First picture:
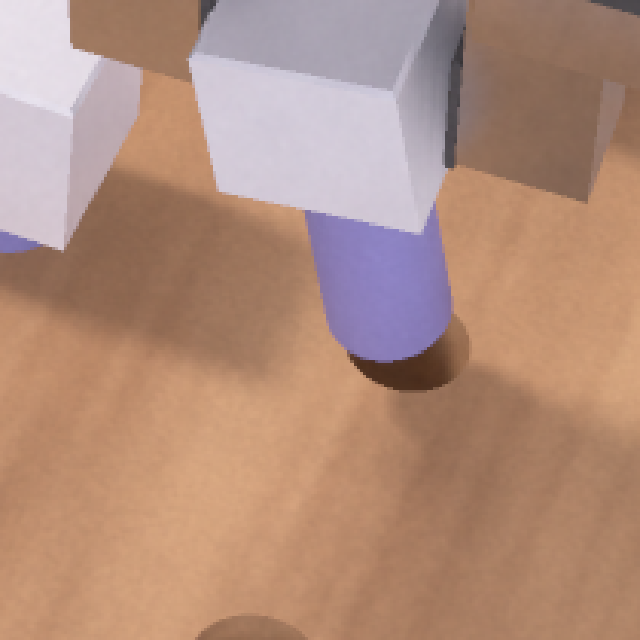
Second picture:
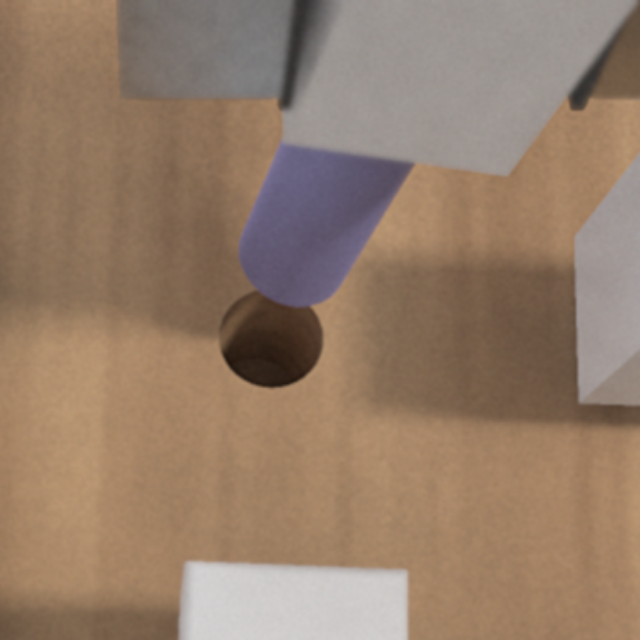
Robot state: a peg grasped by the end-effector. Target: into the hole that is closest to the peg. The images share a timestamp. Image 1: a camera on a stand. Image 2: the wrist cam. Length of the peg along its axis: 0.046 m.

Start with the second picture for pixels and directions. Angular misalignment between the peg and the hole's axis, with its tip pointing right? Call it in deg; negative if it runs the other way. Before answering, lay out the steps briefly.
Tip at (287, 266)
30 mm back along its center line: (402, 43)
If it were straight, that would be at (335, 81)
The difference has a component of 55.9 px right
At about 12.91 px/mm, that's 55.9 / 12.91 = 4.3 mm
Its back end leans asin(4.3 / 30) = 8° that way, so its tip points left
So: -8

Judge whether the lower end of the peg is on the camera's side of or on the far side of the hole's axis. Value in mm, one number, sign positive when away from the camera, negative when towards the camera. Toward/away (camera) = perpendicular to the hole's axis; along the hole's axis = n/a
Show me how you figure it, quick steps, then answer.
The second picture: tip at (287, 266), hole at (271, 338)
The first picture: tip at (391, 319), hole at (407, 342)
Let g be the gap along the axis, d the offset away from the second picture's camera, and s the offset to the right in the second picture
s ≈ -0.2 mm
In the second picture it looks 7.4 mm out along the axis: 0.41 g + 0.91 d = 7.4
In the first picture it looks 1.8 mm out along the axis: 0.64 g - 0.69 d + 0.32 s = 1.8
Solving: g = 7.9 mm, d = 4.6 mm
So: 4.6

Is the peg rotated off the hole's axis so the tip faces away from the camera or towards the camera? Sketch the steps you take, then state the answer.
If it were straight, the peg would be seen about 28° from end-on
It's seen about 38° from end-on
Its back end leans 38 - 28 = 10° away from the camera, so its tip points towards the camera
So: towards
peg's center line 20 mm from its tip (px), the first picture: (365, 185)
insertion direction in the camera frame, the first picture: [-0.09, 0.68, 0.73]
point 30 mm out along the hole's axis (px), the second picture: (309, 191)
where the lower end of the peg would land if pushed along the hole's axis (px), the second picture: (279, 300)
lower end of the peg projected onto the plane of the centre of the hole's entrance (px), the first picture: (382, 374)

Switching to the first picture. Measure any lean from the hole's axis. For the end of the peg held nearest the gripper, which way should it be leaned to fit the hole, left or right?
right
